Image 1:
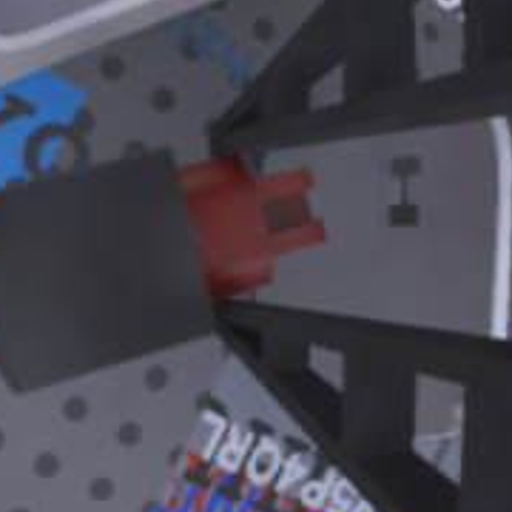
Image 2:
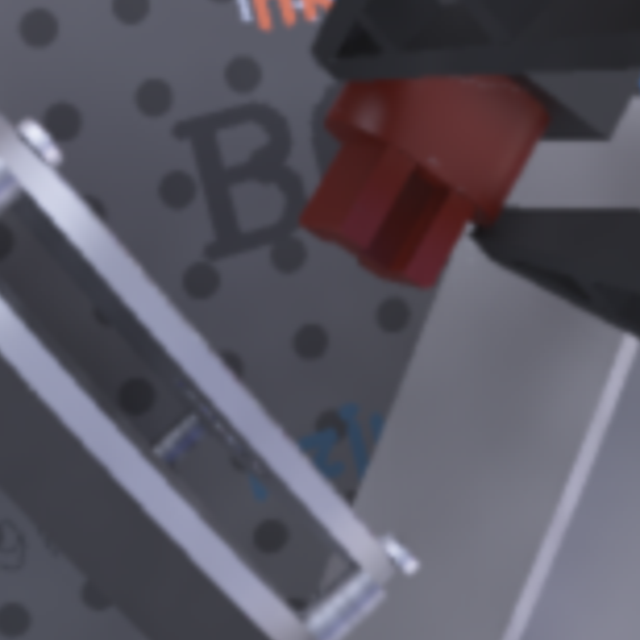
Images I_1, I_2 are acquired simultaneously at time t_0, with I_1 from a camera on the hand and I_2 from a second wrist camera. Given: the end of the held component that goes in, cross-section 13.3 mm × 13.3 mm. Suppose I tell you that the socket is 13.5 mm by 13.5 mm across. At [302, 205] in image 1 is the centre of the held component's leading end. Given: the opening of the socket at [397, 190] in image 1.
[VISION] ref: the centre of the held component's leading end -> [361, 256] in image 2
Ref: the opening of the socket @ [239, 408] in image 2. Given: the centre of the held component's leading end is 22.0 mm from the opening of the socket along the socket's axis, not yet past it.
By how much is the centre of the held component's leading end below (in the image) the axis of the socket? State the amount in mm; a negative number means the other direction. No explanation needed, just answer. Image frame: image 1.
+4
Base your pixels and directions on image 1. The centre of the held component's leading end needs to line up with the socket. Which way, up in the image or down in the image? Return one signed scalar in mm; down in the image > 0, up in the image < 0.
-4
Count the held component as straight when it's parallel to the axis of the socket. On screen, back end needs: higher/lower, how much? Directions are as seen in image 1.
Higher, 17°
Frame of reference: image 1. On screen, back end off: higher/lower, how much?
Lower, 17°
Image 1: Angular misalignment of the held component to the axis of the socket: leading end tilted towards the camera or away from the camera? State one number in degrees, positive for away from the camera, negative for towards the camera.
-1
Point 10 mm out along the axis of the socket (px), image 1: [354, 186]
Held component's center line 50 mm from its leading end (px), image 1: [32, 280]
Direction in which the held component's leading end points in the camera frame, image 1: [0.92, -0.25, 0.29]
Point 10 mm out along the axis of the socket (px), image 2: [303, 350]
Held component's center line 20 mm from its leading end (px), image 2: [444, 112]
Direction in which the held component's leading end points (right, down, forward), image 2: [-0.50, 0.84, -0.19]
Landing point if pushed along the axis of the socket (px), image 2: [220, 385]
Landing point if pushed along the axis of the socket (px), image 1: [401, 211]
